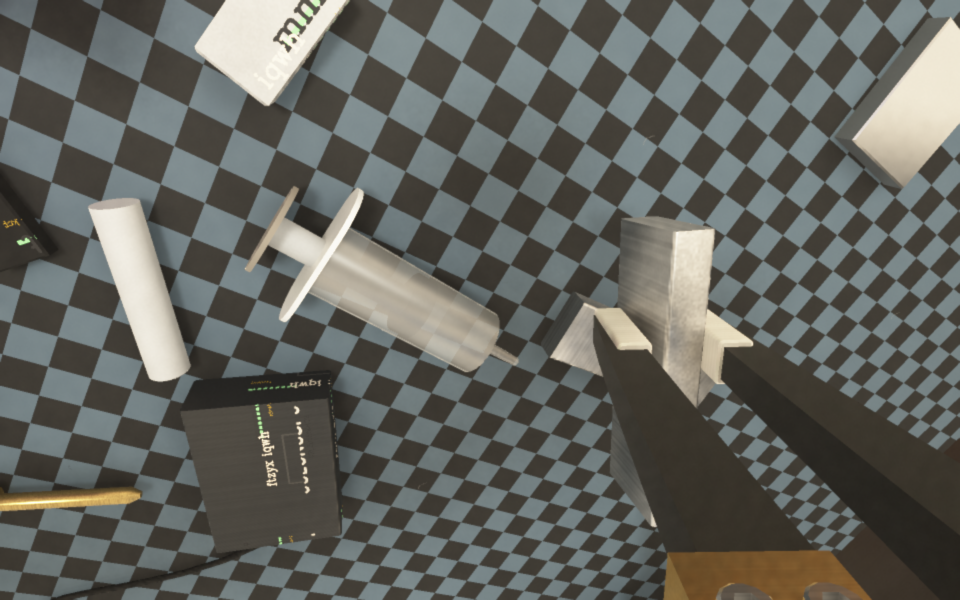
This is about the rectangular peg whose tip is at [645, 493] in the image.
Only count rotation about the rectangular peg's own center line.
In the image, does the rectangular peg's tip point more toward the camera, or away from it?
away

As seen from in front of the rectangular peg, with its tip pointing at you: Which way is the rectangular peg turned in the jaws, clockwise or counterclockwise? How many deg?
13 deg clockwise
